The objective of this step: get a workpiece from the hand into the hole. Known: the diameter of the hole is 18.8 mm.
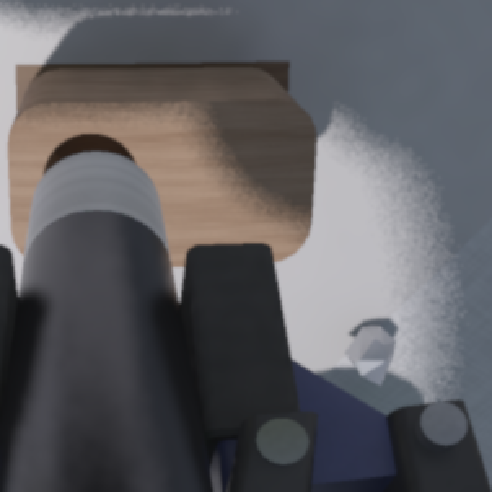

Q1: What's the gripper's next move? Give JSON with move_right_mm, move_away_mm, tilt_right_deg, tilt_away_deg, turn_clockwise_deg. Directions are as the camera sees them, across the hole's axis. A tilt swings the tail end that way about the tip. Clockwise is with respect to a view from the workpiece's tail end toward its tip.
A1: {"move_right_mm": -0.9, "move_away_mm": 10.0, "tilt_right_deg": -1, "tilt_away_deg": -5, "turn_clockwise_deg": 0}
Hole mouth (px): (91, 179)
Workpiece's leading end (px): (95, 209)
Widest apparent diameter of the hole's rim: 96 px
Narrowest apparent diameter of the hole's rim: 89 px
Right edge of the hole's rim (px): (139, 180)
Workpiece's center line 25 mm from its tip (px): (98, 305)
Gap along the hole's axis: 41.6 mm
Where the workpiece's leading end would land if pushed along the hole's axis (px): (96, 130)
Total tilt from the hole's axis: 5°
